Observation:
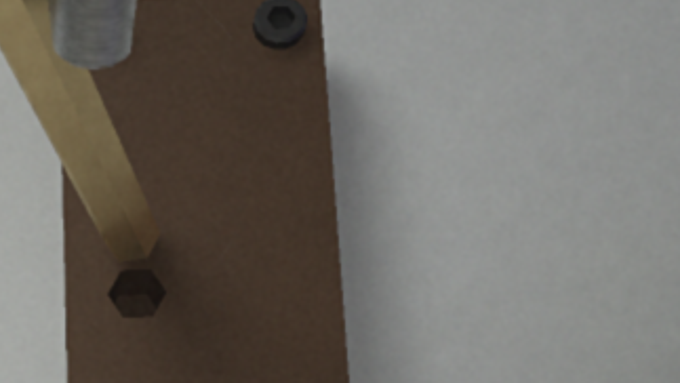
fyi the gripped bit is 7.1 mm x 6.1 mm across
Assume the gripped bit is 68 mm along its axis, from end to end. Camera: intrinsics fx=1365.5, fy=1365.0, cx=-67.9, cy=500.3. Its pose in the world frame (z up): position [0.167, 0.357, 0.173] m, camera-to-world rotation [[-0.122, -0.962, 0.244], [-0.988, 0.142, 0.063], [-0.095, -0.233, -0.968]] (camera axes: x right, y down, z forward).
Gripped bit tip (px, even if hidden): (132,238)
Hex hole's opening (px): (136,293)
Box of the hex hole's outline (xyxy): [108, 269, 165, 317]
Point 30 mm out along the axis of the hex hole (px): (151,181)
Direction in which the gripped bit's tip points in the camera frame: [0.33, 0.23, 0.91]
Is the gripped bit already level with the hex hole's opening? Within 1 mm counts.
Yes
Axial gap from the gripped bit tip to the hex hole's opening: 1 mm
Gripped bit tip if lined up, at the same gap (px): (137,290)
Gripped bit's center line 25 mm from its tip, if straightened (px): (143,140)
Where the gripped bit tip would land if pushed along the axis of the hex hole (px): (132,241)
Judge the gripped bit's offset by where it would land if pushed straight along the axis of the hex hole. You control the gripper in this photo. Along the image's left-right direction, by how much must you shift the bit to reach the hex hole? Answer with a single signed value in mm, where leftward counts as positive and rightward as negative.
-1 mm
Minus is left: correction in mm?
1 mm
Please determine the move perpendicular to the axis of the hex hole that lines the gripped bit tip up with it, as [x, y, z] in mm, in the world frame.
[-6.9, 0.5, 0.0]
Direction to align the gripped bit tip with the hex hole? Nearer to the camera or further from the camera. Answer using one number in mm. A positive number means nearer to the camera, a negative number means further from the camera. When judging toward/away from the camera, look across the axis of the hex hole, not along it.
7
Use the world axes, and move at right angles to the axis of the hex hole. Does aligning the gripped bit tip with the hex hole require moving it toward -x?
Yes
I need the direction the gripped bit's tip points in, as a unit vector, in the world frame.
[-0.04, -0.24, -0.97]
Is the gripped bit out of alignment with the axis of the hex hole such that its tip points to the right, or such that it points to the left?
Right
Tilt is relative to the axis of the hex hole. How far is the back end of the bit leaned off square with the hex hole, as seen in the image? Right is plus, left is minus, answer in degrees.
-14°
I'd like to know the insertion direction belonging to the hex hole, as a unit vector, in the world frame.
[0.00, 0.00, -1.00]
